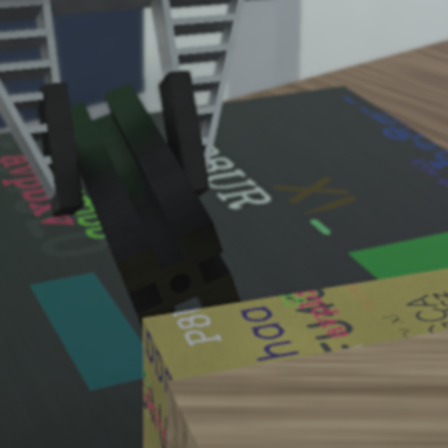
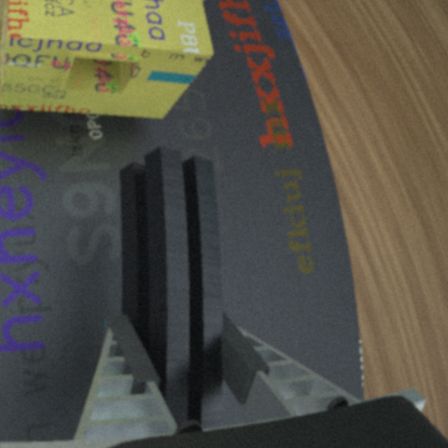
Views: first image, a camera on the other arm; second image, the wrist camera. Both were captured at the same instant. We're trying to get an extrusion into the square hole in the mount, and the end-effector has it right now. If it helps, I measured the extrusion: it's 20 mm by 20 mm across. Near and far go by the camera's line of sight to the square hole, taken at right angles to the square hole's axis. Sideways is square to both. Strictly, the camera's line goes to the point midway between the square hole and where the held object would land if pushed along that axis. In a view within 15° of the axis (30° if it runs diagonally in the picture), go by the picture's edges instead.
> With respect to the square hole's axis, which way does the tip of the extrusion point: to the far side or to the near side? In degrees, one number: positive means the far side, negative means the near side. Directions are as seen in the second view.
2.6
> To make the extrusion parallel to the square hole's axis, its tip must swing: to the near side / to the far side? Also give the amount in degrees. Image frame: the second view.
2.6° to the near side
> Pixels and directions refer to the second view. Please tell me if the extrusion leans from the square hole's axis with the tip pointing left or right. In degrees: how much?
0.7° right
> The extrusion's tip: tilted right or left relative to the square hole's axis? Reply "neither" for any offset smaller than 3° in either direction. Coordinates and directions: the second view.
neither
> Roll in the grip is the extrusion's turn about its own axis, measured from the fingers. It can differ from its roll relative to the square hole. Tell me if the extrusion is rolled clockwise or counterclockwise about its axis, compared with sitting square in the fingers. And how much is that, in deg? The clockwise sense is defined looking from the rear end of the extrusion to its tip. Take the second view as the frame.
18.3° clockwise
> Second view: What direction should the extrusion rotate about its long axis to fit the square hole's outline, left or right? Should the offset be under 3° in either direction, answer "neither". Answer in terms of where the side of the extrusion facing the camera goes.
left
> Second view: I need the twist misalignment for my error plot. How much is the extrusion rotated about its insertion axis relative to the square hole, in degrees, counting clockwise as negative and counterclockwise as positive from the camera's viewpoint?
-18.2°
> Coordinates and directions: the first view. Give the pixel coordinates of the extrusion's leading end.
[180, 283]
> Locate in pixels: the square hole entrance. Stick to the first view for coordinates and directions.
[318, 368]
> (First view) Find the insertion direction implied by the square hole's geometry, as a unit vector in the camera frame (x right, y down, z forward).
[0.36, 0.25, -0.90]
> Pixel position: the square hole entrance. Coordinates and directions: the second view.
[100, 76]
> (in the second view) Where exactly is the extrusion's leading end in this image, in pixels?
[165, 165]
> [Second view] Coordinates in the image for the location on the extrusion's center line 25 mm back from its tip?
[170, 249]
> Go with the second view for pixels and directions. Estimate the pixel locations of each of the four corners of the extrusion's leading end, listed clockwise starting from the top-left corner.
[119, 170], [160, 145], [212, 160], [170, 181]
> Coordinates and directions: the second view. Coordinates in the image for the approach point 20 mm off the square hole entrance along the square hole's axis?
[104, 134]
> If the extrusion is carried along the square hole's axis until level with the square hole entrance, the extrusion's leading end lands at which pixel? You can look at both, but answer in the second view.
[155, 74]
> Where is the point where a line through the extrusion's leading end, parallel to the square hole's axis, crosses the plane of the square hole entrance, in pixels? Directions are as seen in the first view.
[227, 363]
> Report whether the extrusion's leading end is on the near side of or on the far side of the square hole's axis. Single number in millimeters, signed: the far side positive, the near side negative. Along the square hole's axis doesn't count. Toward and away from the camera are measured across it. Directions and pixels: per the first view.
-12.3
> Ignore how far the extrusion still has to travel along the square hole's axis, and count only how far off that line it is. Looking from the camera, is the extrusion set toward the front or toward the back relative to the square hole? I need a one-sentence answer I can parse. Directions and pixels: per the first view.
It is set toward the front.
